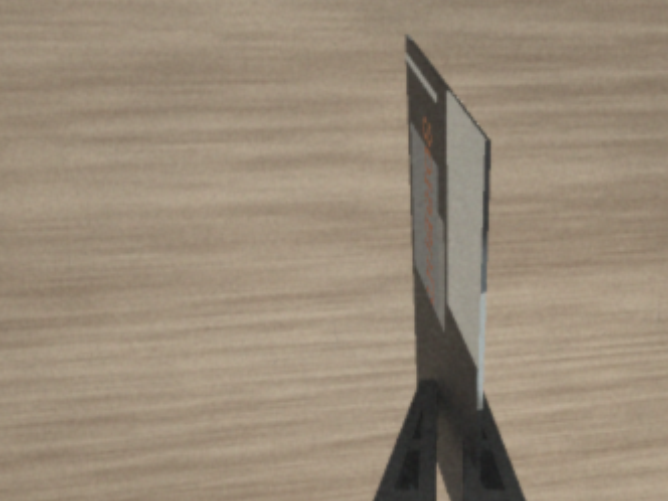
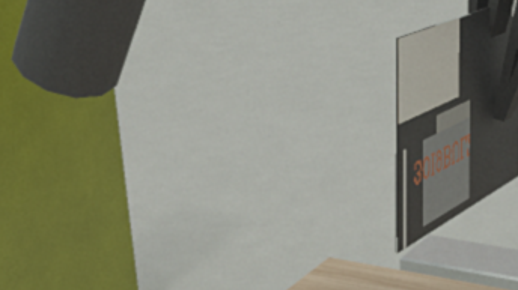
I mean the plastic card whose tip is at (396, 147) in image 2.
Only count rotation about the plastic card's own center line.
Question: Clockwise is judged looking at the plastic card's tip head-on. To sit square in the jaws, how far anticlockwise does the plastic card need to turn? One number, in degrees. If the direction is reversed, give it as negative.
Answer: -14

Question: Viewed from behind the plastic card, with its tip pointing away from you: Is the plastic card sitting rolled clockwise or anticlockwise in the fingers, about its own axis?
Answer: clockwise

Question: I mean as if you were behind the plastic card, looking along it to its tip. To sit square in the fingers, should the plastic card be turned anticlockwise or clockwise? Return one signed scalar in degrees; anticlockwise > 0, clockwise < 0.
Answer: 14

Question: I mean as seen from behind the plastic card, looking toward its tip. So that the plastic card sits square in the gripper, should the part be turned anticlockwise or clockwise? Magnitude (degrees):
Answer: anticlockwise, 14°
